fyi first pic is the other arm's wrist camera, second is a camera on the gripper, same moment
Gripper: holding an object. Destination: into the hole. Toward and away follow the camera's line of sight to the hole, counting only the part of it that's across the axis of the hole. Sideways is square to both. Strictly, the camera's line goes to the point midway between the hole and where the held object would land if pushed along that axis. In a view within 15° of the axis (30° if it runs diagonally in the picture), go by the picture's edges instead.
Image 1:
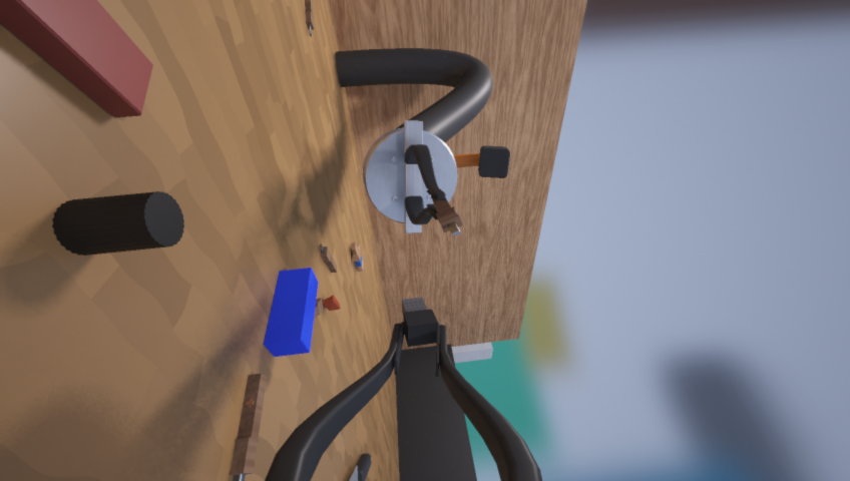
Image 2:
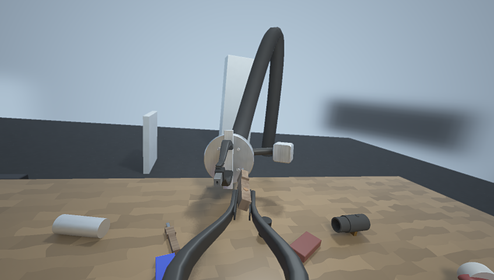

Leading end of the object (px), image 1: (456, 233)
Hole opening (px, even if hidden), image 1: (412, 304)
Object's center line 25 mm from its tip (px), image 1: (447, 215)
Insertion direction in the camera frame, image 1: [0.22, 0.35, -0.91]
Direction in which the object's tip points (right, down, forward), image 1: [0.14, 0.44, -0.89]
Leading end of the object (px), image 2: (242, 170)
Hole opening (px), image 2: (217, 182)
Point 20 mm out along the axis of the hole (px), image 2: (213, 194)
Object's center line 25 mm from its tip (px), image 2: (243, 182)
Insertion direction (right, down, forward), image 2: [0.04, -0.35, 0.93]
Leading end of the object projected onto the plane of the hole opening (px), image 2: (243, 161)
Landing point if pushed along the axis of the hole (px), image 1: (468, 246)
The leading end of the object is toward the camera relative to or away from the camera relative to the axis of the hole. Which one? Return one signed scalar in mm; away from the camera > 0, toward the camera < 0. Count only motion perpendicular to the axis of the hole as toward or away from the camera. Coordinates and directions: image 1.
-11.8
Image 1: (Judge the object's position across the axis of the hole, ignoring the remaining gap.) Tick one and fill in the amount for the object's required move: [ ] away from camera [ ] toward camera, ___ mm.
Away from camera, 11.8 mm
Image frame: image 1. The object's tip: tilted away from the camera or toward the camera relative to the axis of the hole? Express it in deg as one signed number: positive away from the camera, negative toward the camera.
2
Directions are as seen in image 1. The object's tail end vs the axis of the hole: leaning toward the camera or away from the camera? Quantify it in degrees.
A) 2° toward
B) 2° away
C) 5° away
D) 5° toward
A
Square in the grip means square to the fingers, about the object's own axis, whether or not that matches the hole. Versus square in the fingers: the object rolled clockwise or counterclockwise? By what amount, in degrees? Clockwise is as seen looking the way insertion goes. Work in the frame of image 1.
Hard to tell from this view: probably between 47° clockwise and 17° clockwise. A closer look or another angle would help.
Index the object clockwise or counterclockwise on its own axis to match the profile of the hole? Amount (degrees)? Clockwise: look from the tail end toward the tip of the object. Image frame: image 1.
Unclear from this view: probably between 3° clockwise and 27° counterclockwise. A closer look or another angle would help.
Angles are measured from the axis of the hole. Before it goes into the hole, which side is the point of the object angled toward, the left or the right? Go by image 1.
It's angled toward the left.
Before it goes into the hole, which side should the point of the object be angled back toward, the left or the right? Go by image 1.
It should be angled back toward the right.
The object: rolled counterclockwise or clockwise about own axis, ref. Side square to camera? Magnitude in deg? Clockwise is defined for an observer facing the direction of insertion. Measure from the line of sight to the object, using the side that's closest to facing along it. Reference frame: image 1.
Can't tell exactly from this view: probably between 1° clockwise and 29° counterclockwise. A closer look or another angle would help.
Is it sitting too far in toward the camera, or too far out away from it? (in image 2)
Too far in toward the camera
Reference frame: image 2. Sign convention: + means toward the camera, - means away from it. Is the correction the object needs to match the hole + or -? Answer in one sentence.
The correction is -.
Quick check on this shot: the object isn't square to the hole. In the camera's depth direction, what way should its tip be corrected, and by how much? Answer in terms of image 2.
Toward the camera, 6°
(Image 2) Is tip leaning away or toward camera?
away
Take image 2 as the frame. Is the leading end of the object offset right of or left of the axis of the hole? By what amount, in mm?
Right, 21.6 mm
